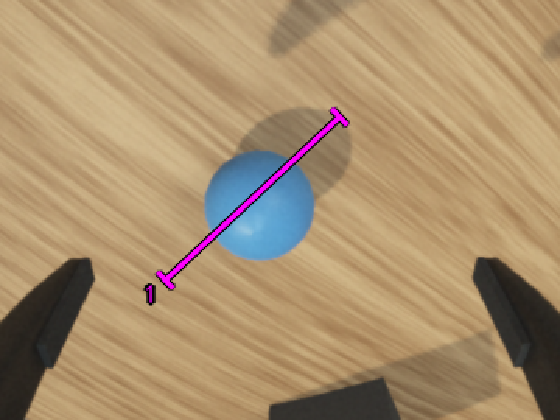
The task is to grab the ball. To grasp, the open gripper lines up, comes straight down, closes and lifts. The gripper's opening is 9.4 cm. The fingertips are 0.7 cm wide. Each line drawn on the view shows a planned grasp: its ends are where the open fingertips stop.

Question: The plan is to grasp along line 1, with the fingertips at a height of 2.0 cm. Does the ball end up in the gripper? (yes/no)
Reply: yes
